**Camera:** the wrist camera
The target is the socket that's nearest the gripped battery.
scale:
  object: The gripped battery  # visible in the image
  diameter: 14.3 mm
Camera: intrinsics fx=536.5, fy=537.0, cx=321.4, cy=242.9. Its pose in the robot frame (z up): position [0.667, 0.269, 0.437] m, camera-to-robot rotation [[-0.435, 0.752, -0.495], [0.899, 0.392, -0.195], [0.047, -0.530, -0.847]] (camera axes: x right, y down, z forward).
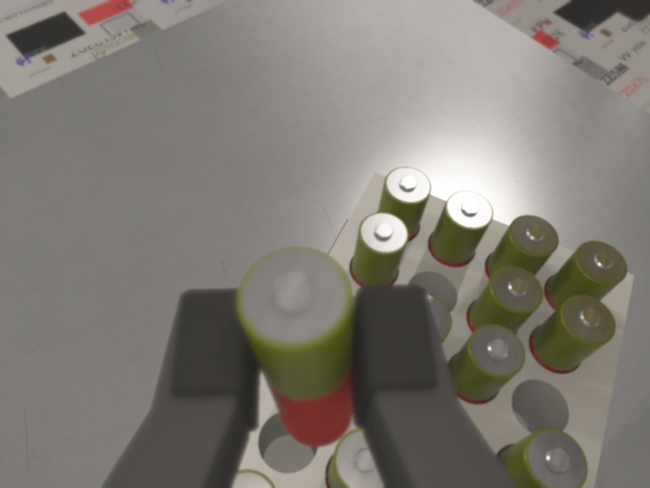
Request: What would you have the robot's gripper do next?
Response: Tilt the gripped battery's top 6 degrees right, pivoting on its lower end. Shift the gripped battery 0.61 cm left and 0.18 cm up in the image. Then slide it straight in.
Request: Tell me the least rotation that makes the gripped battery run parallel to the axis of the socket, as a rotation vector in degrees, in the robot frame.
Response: [-6, -1, 0]
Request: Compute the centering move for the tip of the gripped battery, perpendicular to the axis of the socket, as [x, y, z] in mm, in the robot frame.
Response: [1.0, -6.3, 0.0]
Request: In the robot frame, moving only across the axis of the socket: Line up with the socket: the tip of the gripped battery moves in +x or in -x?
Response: +x
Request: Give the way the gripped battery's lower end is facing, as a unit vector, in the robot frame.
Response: [-0.02, 0.10, -1.00]
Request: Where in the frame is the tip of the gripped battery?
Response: (317, 410)
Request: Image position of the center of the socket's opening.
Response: (288, 441)
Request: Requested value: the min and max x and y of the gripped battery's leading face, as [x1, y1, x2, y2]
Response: [282, 375, 352, 447]
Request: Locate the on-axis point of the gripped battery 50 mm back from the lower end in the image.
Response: (293, 294)
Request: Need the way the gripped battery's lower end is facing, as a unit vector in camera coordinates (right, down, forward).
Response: [0.05, 0.55, 0.84]
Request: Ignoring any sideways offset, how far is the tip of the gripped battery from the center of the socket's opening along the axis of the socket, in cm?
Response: Can't tell exactly when looking along the axis: roughly 3.20 to 4.80 cm. A look from the side would help.
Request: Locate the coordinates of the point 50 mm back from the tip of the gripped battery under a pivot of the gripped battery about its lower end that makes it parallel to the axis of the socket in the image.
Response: (333, 301)
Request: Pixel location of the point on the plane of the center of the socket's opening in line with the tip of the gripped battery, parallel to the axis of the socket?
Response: (311, 448)
